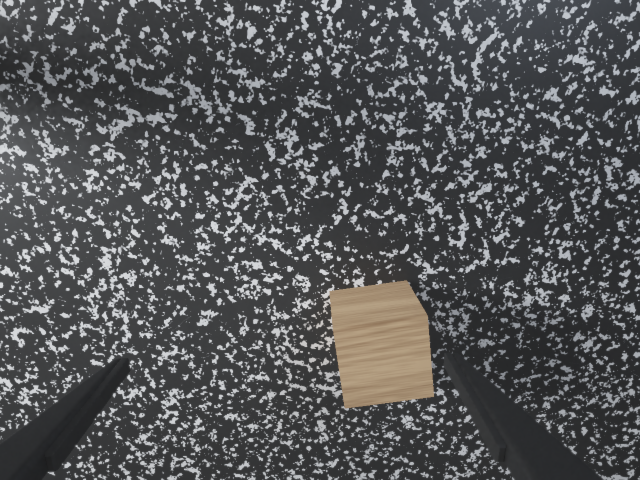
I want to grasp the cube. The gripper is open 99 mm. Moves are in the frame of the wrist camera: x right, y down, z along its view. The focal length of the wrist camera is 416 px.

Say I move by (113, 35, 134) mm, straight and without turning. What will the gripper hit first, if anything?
The cube

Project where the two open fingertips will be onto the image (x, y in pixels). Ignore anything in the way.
(403, 356) and (558, 354)
